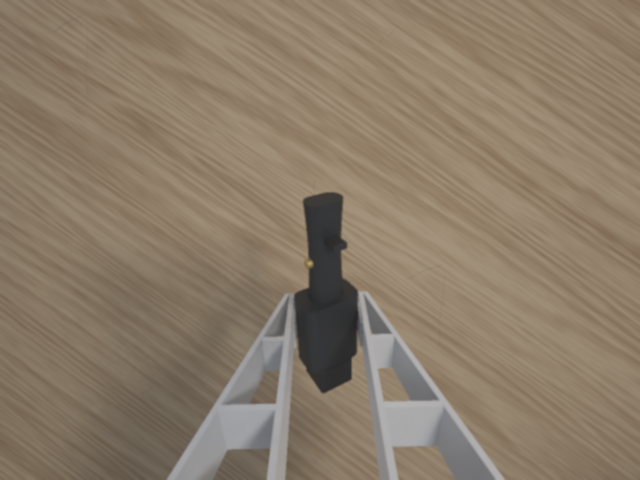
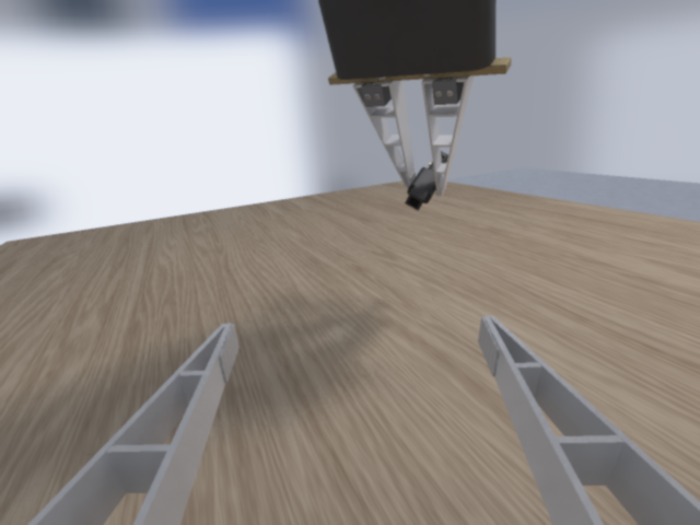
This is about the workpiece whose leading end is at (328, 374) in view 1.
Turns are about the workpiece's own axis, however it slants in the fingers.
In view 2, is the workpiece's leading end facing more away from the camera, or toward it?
toward
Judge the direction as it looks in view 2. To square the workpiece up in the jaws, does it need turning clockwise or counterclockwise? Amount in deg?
counterclockwise, 29°
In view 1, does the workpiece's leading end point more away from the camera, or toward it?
away
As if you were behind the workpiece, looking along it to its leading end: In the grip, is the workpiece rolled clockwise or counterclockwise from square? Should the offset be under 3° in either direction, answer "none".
counterclockwise
